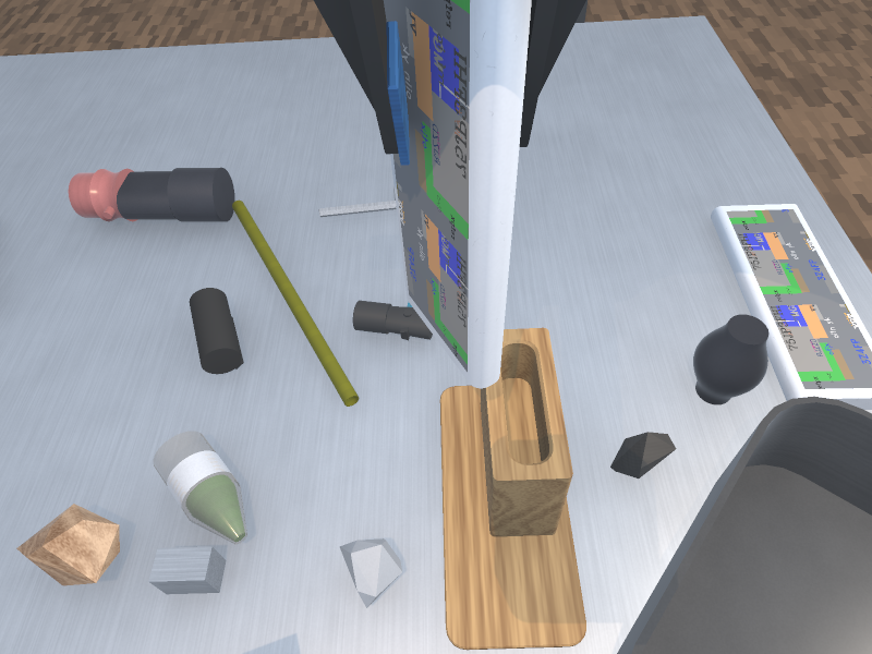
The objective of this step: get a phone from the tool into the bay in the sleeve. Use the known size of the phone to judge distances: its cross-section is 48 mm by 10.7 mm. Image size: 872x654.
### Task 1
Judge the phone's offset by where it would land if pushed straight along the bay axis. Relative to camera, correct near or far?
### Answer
Near
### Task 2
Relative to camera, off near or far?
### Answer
Far
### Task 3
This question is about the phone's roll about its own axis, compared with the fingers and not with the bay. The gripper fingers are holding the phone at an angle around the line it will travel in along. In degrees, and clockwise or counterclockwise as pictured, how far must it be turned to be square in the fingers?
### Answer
30 degrees, clockwise
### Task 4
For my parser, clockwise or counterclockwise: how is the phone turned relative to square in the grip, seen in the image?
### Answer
counterclockwise
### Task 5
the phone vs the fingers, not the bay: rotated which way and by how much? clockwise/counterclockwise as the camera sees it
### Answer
counterclockwise, 30°
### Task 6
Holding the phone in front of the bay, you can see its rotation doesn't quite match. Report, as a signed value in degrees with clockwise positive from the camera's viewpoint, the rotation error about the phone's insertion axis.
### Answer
-30 degrees
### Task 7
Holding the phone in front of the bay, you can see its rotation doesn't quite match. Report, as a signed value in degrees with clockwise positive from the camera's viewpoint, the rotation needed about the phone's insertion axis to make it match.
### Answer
+30 degrees
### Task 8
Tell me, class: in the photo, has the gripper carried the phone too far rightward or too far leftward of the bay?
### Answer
It has carried it too far leftward.
